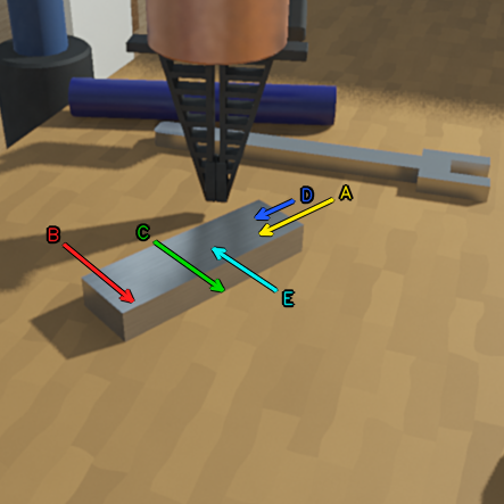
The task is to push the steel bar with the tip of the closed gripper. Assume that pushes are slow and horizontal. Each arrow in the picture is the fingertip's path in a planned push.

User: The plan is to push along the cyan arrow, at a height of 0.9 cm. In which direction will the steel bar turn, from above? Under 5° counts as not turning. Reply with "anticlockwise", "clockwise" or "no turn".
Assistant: anticlockwise
